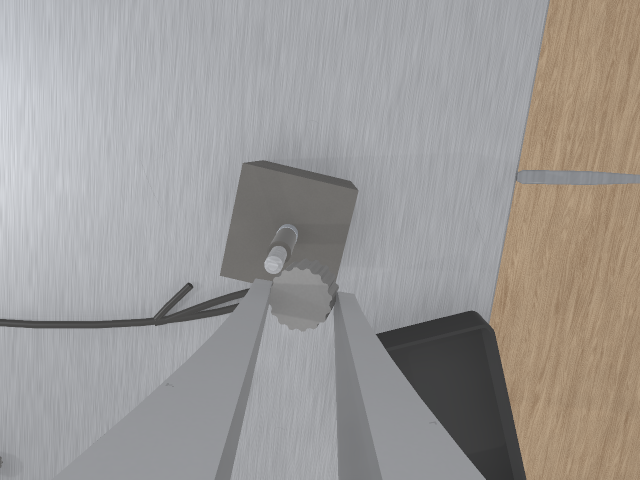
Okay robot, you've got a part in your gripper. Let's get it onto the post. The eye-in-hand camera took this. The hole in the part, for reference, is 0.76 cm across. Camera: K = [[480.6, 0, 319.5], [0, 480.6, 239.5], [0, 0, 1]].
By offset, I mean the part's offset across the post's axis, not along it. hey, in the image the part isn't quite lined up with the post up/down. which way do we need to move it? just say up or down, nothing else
up
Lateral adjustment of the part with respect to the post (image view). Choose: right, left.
Left
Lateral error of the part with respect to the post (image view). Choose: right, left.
Right
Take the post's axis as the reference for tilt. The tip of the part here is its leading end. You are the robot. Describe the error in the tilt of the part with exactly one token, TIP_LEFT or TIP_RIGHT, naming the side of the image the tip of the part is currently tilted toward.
TIP_RIGHT
